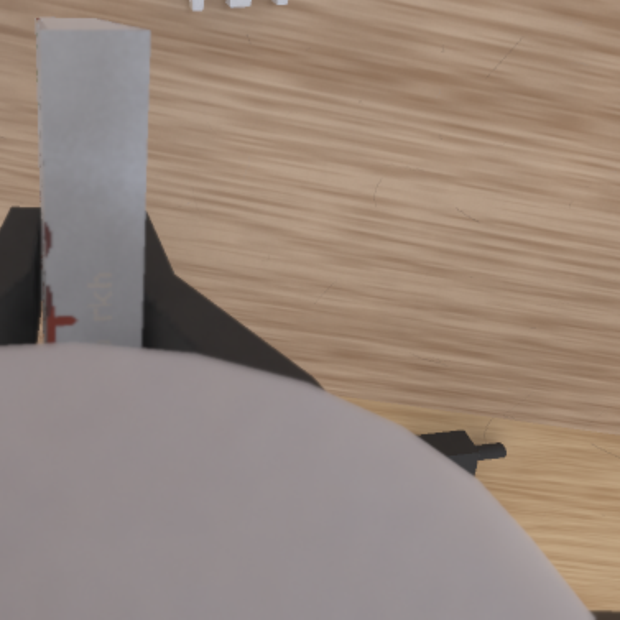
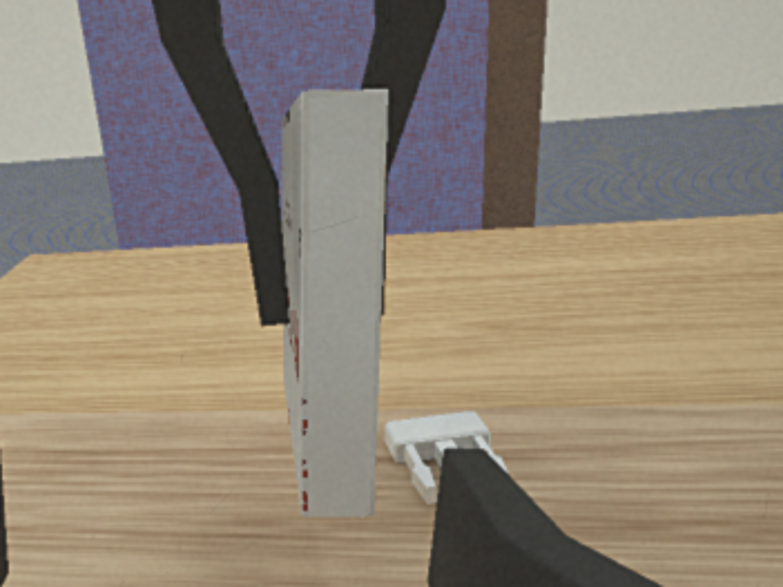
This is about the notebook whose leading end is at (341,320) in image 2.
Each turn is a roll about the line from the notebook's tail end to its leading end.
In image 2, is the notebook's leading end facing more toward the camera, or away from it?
toward
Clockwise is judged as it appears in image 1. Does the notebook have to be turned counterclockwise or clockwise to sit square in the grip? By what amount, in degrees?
5° clockwise
